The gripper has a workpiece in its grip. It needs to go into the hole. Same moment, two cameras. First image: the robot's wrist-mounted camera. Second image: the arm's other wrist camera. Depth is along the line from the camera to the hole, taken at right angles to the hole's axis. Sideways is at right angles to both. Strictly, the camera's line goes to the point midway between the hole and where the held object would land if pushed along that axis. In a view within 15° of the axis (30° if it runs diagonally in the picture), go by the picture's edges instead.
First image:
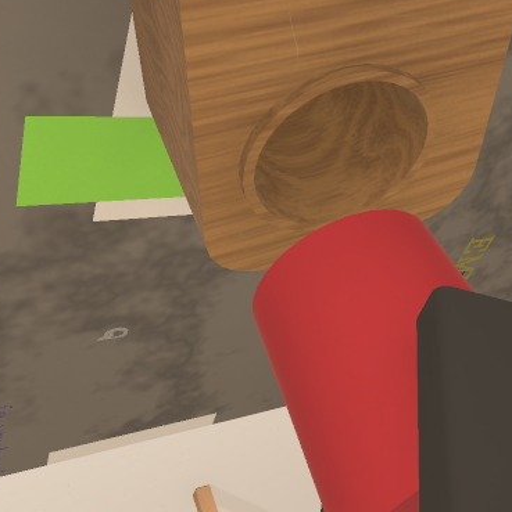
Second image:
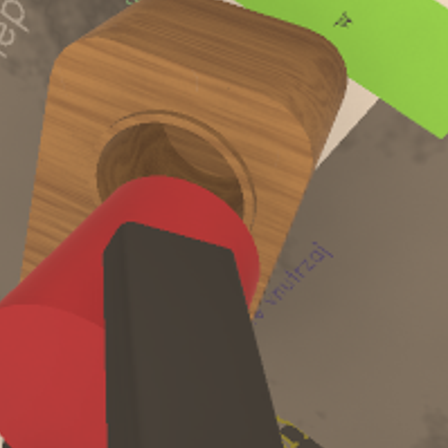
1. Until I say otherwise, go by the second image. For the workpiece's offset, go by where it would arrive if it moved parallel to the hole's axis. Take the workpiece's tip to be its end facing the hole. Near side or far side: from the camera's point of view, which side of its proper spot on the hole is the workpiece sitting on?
Near side
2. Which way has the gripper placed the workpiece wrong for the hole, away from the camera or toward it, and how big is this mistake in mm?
Toward the camera, 6.2 mm.
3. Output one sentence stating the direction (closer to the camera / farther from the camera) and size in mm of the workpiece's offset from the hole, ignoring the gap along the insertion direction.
The workpiece is 6.2 mm closer to the camera.
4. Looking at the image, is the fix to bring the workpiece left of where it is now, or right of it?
The fix is to bring it left.
